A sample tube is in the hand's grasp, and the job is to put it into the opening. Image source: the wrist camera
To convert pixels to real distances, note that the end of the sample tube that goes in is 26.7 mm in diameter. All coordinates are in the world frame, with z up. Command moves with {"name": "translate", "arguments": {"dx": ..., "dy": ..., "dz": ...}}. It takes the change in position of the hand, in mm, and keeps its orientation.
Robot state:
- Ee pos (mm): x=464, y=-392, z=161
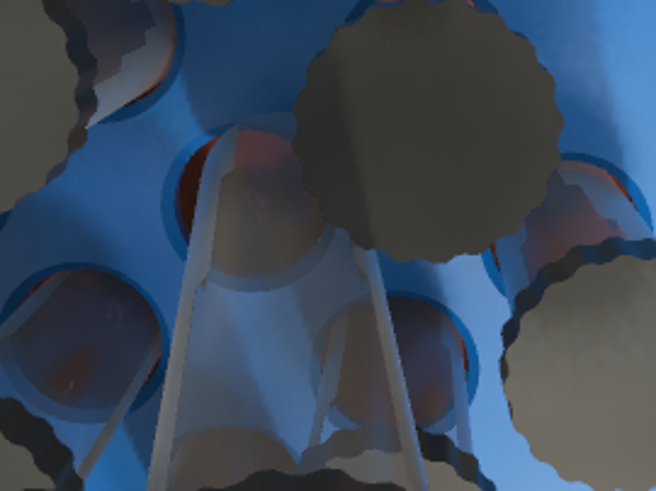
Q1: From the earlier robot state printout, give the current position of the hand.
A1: x=464, y=-392, z=161

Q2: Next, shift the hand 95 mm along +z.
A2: {"name": "translate", "arguments": {"dx": 0, "dy": 0, "dz": 95}}
